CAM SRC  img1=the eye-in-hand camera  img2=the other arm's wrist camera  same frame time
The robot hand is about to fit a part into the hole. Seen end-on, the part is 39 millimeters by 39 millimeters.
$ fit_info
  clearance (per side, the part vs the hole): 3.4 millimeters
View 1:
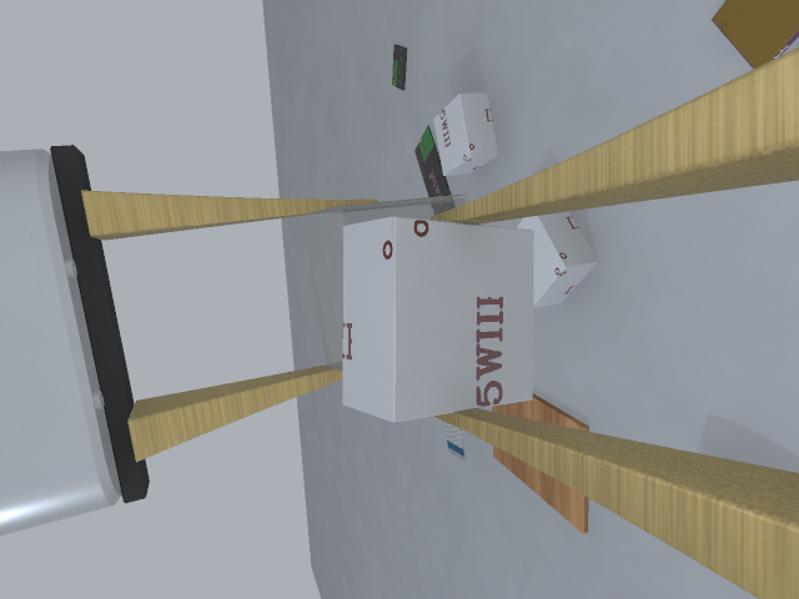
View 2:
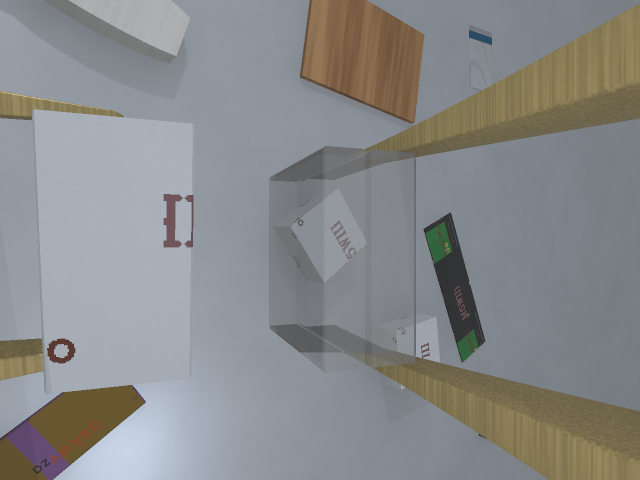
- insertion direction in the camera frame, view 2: [0.94, 0.00, 0.35]
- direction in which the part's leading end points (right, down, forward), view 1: [-0.58, -0.02, 0.82]
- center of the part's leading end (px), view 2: (185, 235)
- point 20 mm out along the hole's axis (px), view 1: (462, 278)
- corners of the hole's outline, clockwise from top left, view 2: (270, 180), (321, 153), (321, 364), (270, 325)

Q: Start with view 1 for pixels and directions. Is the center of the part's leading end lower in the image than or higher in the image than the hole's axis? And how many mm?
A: 9.3 mm lower
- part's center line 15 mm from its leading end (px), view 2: (97, 235)
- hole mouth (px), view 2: (291, 255)
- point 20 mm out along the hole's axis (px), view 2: (214, 256)
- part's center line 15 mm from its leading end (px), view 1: (455, 316)
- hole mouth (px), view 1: (419, 279)
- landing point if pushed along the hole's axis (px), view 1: (353, 310)
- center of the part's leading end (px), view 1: (414, 313)

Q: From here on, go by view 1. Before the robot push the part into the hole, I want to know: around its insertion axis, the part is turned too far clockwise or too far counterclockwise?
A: Too far clockwise

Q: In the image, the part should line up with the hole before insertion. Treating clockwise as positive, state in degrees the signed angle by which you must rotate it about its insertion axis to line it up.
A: -9.9°
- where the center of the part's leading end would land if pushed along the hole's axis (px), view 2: (323, 236)

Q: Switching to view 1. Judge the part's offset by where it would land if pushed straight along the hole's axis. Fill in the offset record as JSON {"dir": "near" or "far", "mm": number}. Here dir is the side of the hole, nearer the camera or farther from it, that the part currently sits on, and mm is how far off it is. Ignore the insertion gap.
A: {"dir": "near", "mm": 23.0}

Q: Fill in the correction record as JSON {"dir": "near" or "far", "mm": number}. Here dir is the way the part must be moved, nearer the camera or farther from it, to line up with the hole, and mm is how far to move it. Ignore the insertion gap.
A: {"dir": "far", "mm": 23.0}

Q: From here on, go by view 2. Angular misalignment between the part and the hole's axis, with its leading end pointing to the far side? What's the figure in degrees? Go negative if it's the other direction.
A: 0.0

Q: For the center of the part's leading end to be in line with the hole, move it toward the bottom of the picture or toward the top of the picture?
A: down

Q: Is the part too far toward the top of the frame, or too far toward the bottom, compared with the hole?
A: Too far toward the top
